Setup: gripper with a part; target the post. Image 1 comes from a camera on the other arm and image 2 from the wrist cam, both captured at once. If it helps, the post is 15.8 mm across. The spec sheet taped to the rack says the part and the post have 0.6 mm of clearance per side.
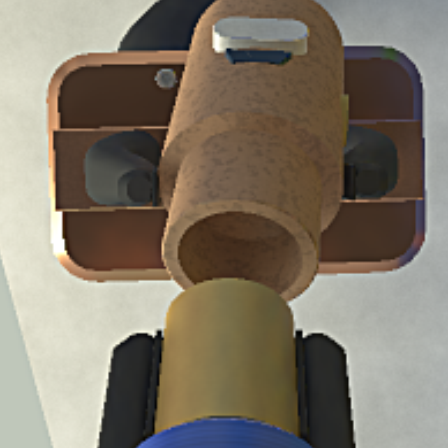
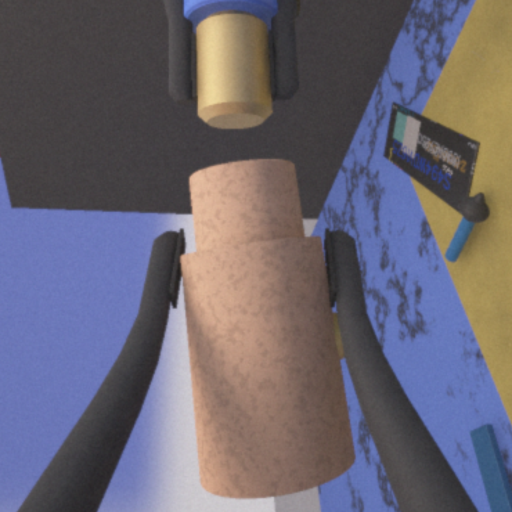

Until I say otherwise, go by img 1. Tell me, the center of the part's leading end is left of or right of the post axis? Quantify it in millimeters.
right, 1.2 mm
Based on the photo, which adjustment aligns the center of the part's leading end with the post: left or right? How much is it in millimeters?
left, 1.2 mm
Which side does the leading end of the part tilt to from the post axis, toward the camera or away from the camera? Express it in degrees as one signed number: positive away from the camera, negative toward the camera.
0
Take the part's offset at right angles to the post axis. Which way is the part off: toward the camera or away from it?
Away from the camera, 1.7 mm.
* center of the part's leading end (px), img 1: (239, 258)
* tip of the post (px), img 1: (230, 311)
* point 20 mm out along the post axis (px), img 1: (232, 206)
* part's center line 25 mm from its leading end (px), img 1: (254, 147)
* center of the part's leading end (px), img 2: (242, 171)
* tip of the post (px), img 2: (235, 121)
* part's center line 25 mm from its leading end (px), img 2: (257, 299)
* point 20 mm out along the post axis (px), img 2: (238, 216)
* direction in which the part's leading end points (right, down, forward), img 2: [-0.14, -0.95, 0.27]
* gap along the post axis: 11.2 mm
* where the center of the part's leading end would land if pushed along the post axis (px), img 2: (240, 119)
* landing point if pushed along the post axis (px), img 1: (239, 320)
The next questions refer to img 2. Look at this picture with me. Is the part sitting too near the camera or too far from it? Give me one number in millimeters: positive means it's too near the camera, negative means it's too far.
+1.7 mm
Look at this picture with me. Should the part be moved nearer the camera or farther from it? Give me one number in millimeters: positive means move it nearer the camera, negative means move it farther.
-1.7 mm
